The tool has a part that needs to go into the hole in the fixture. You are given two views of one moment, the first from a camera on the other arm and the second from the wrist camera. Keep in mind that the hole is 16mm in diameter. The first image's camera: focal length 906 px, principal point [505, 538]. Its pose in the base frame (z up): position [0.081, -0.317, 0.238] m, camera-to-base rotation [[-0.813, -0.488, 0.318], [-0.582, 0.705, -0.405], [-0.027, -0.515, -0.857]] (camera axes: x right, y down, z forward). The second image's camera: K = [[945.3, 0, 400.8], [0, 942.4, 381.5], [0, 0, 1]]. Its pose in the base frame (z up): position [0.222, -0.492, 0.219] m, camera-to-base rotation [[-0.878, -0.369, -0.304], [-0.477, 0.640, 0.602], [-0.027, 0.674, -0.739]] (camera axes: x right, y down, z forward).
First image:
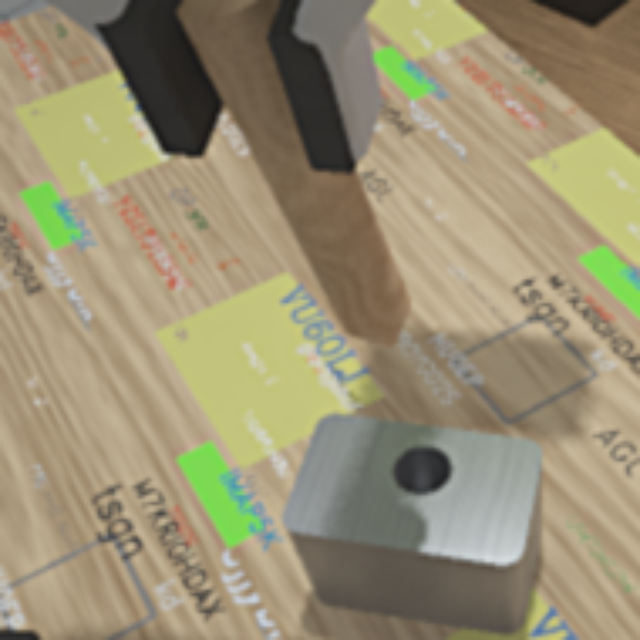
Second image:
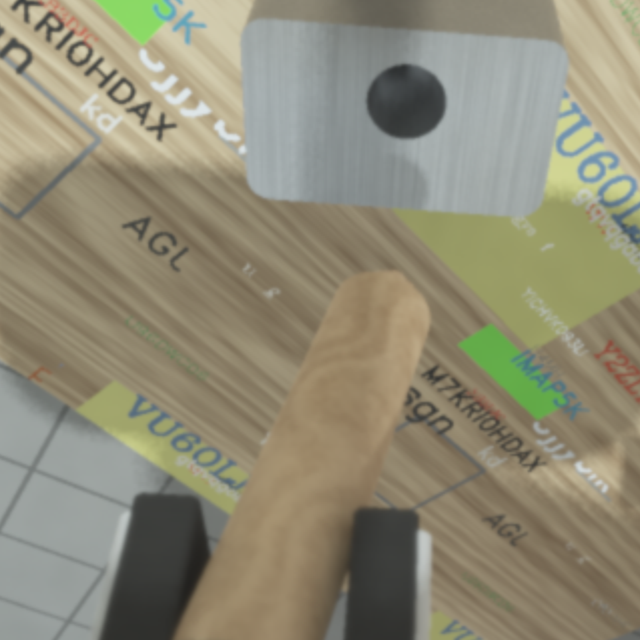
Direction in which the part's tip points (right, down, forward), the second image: [0.23, -0.66, 0.72]

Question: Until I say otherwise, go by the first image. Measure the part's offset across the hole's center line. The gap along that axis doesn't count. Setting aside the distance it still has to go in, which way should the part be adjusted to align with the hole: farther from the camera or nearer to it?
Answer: Farther

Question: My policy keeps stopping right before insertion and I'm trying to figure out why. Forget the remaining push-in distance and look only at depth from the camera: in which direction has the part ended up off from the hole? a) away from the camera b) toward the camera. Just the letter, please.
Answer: b
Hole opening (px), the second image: [406, 102]
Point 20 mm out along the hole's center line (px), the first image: [414, 423]
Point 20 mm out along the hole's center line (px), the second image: [404, 152]
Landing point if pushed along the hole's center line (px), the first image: [417, 483]

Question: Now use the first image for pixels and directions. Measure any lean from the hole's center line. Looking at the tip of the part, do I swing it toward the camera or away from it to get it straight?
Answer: Away
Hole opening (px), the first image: [422, 470]
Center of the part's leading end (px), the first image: [390, 342]
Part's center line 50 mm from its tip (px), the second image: [301, 512]
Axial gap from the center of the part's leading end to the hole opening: 53.1 mm
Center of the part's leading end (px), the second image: [395, 278]
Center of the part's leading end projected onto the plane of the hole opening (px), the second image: [403, 123]

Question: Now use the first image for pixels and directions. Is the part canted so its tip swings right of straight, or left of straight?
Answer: Right

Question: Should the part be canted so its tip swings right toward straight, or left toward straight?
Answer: Left
